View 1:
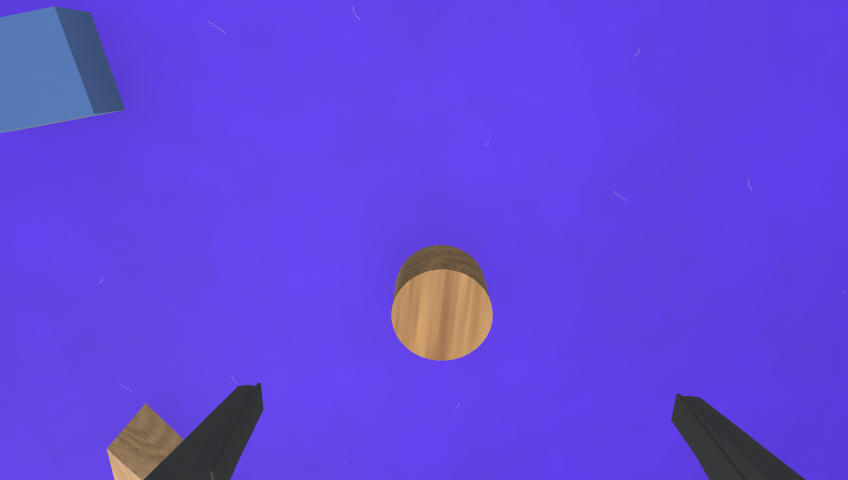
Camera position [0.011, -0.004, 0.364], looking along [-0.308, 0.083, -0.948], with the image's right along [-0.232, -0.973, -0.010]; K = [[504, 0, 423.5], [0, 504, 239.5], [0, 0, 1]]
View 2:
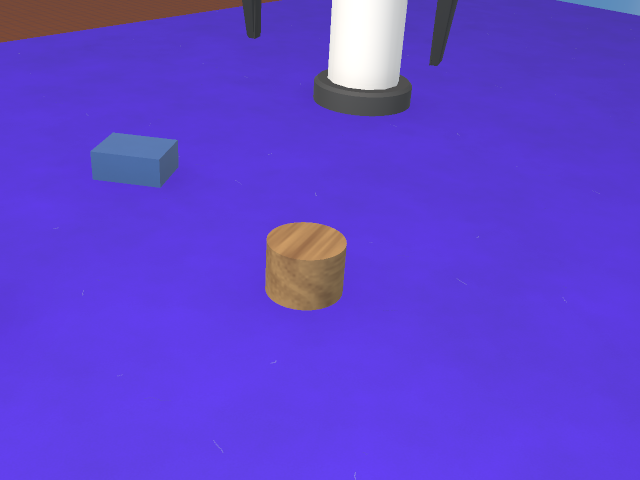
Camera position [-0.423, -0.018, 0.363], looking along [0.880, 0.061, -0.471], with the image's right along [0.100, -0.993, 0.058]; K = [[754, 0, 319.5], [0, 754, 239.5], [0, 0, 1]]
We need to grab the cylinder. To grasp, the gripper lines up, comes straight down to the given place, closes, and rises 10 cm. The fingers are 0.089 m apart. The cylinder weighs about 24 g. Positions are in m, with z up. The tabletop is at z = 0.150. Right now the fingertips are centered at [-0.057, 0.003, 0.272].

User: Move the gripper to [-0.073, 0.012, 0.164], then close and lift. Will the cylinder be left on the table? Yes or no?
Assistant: No

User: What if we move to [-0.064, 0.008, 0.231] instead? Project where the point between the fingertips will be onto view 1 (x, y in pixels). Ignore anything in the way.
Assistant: [446, 338]

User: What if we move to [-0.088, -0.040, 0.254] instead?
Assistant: [649, 426]

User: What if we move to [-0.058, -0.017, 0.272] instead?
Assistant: [560, 387]

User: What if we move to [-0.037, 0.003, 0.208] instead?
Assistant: [441, 230]

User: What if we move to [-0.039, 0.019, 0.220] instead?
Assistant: [392, 256]

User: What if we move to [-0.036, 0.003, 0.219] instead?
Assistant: [440, 235]
